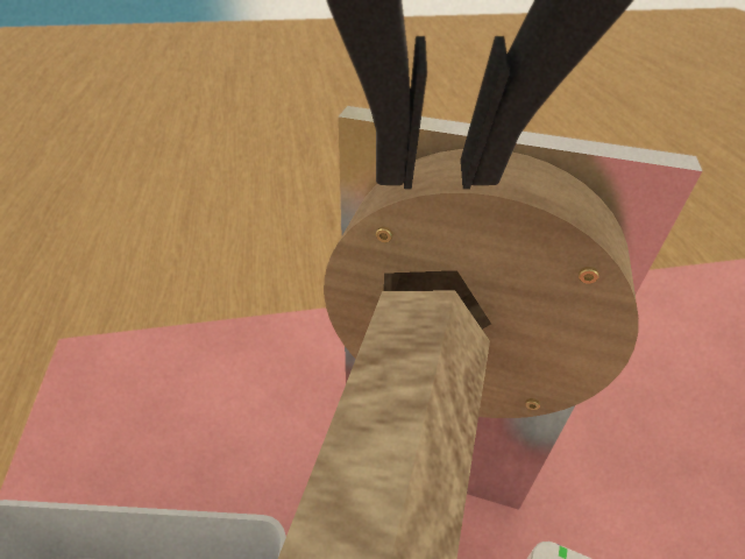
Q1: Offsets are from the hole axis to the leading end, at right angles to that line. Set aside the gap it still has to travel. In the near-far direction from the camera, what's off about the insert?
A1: It's too far from the camera.
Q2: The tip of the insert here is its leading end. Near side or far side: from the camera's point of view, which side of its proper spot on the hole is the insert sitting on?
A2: Far side
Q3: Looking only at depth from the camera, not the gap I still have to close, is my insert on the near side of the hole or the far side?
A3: It's on the far side.
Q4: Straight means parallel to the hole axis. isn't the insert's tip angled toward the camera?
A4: yes
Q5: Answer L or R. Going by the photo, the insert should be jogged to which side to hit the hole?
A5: L
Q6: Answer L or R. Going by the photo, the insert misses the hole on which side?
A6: R
